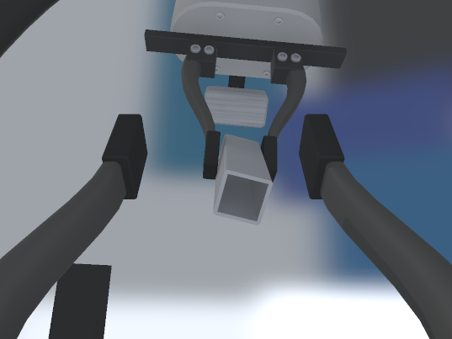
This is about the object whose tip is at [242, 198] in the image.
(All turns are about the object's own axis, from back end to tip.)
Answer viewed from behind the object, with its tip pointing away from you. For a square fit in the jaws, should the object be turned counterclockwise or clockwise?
clockwise
